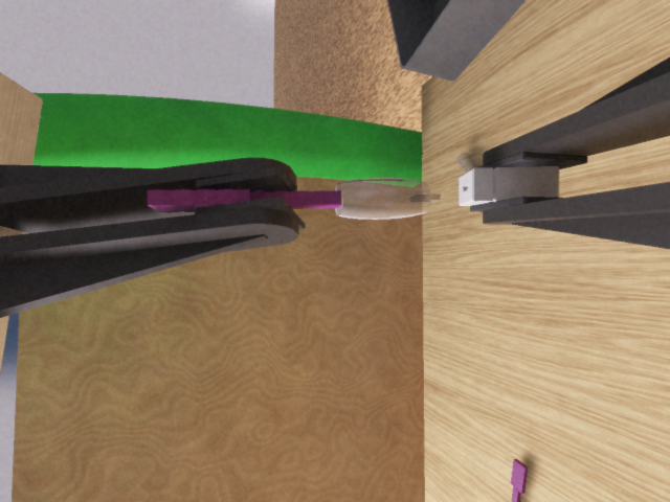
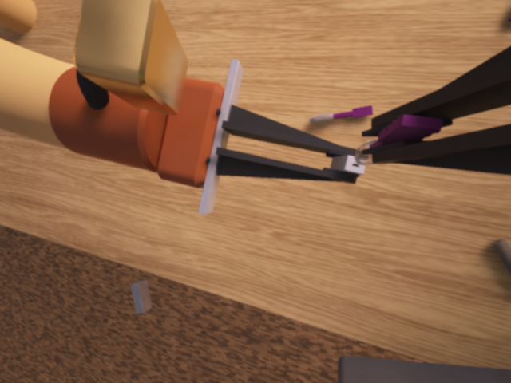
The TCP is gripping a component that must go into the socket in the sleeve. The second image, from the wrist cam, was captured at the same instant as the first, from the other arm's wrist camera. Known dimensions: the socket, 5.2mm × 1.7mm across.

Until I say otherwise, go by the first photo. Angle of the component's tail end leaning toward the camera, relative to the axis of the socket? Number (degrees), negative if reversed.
+17
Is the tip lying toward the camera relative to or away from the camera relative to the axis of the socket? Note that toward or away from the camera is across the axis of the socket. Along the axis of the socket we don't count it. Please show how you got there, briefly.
The first photo: tip at [436, 198], socket at [465, 188]
The second photo: tip at [361, 158], socket at [355, 165]
Let g be the gap along the axis, d the offset away from the first photo's camera, and s the offset downward in the first photo
s ≈ 2.8 mm
In the first photo it looks 7.7 mm out along the axis: 0.95 g + 0.3 d = 7.7
In the second photo it looks 2.9 mm out along the axis: 0.46 g + 0.82 d + 0.35 s = 2.9
Solving: g = 9.0 mm, d = -2.7 mm
Answer: Toward
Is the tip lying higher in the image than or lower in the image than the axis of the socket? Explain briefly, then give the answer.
Tip at [436, 198], socket at [465, 188]
Gap along the axis ≈ 9.0 mm
Pushed straight in, it lands at [468, 197]
Its miss has a component of 9.6 px down in the image
Scale that way ≈ 3.44 px/mm
Offset = 9.6 / 3.44 = 2.8 mm
Answer: Lower
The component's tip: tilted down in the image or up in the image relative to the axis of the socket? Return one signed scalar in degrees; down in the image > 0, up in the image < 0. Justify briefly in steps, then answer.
Tip at [436, 198]
50 mm back along its center line: [262, 200]
If it were straight, that would be at [268, 201]
The difference has a component of 1.4 px up in the image
At about 3.62 px/mm, that's 1.4 / 3.62 = 0.4 mm
Its tail end leans asin(0.4 / 50) = 0° that way
Answer: 0
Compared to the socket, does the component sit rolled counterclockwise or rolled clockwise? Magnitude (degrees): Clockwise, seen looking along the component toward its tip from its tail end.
Hard to tell from this view: probably between 1° clockwise and 29° counterclockwise. A closer look or another angle would help.
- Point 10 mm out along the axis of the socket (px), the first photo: [431, 188]
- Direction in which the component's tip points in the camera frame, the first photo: [0.97, -0.05, 0.24]
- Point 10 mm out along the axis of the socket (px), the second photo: [364, 164]
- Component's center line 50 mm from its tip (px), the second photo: [391, 140]
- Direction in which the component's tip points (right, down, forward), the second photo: [0.16, 0.02, 0.99]
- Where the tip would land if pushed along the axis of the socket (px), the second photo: [353, 159]
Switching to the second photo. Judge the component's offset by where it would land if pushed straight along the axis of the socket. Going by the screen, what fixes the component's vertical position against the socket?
Bring it lower
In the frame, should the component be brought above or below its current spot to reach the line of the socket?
Below
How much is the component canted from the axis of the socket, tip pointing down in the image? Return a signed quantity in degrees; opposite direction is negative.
+6
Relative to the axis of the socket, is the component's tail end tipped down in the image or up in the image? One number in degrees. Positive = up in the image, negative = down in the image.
+6
